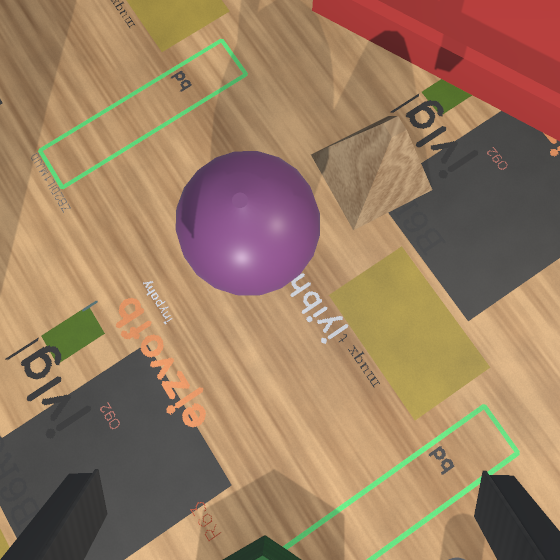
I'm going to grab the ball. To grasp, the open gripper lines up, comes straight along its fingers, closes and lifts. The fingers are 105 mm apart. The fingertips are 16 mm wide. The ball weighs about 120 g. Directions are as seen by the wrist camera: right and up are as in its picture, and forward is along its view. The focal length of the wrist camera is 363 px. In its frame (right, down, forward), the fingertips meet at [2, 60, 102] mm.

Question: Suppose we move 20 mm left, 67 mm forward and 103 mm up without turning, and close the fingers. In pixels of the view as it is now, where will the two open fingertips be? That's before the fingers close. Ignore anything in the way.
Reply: [131, 188] and [355, 185]

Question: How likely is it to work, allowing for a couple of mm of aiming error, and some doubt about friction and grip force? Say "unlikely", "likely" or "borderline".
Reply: borderline

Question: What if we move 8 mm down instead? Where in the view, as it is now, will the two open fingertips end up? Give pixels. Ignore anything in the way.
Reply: [103, 518] and [477, 521]

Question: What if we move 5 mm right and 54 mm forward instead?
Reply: [176, 419] and [421, 419]
